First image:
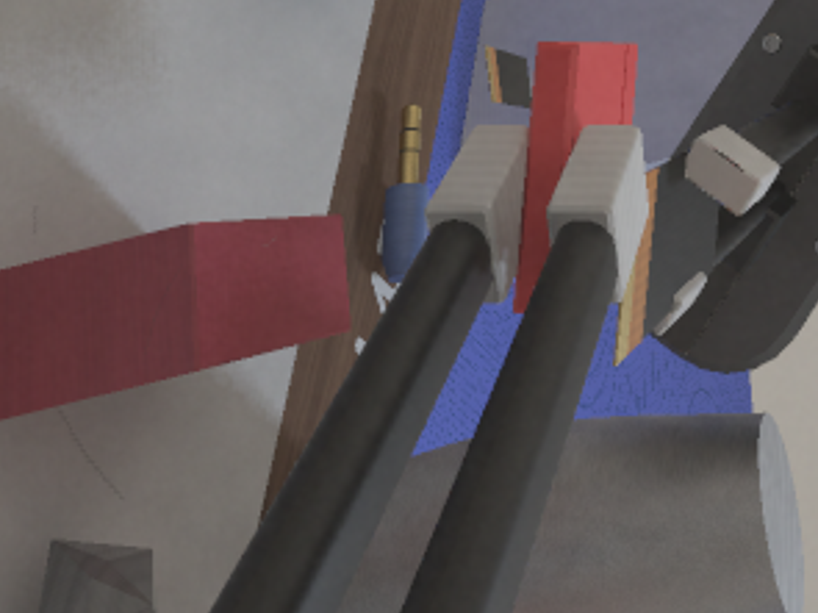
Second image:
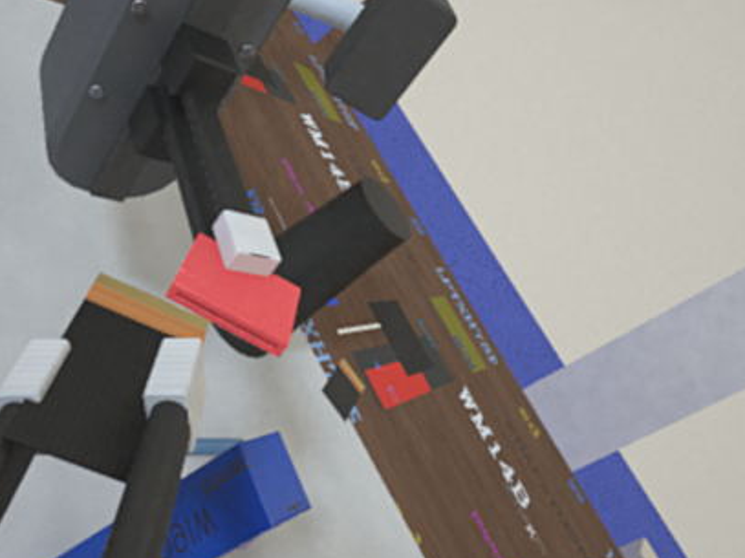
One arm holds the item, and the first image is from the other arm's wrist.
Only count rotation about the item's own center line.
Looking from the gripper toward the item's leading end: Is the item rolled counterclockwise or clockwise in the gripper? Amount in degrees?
29.2 deg clockwise
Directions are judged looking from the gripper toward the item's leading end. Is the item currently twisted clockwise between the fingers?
Yes
